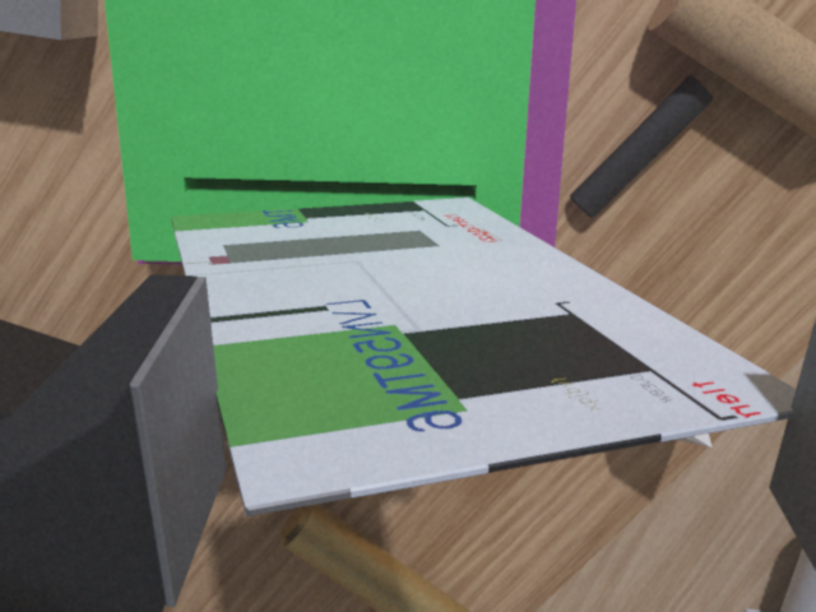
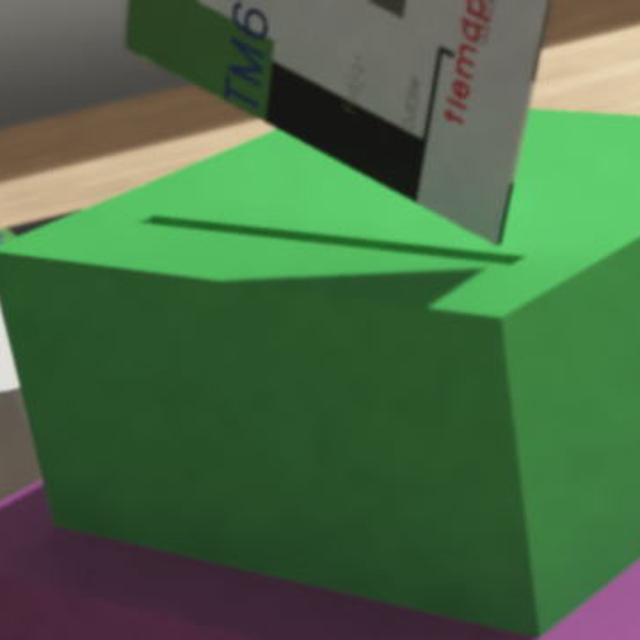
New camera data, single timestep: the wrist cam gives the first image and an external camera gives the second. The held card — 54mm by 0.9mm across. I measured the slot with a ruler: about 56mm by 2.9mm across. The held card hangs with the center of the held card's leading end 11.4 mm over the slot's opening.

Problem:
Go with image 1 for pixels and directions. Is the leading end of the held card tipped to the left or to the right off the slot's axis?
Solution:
Left

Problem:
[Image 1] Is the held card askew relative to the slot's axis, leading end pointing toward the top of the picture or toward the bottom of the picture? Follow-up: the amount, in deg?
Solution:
0°

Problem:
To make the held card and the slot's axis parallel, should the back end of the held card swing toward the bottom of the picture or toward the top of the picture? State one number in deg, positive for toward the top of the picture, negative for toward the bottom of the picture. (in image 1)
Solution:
0

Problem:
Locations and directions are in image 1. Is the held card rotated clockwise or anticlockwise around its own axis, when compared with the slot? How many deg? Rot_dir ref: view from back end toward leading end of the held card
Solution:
0°

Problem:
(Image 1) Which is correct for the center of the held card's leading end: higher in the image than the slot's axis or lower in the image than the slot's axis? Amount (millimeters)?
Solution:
Lower, 1.0 mm

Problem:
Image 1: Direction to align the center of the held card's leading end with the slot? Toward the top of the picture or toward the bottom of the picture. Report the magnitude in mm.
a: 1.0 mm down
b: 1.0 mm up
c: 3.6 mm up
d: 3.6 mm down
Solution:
b

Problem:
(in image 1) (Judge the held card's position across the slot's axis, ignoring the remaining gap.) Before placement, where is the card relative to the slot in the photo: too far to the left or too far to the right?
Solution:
It's too far to the right.

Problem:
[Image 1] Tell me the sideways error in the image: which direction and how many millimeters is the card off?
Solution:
Right, 1.1 mm
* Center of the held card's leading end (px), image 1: (328, 208)
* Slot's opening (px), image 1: (329, 188)
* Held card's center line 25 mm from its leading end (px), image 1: (367, 248)
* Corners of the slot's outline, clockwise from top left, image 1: (183, 177), (476, 184), (475, 200), (184, 192)
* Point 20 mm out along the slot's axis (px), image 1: (314, 215)
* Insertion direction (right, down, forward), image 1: [0.03, -0.35, 0.94]
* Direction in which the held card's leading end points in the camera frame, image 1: [-0.33, -0.34, 0.88]
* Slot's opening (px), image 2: (320, 238)
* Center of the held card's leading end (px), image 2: (306, 143)
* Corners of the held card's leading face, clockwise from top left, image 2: (133, 53), (139, 51), (491, 239), (486, 242)
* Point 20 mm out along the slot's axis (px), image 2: (291, 61)
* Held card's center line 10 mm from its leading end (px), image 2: (317, 59)
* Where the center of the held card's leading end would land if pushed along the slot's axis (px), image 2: (322, 242)
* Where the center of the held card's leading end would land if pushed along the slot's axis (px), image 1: (335, 194)
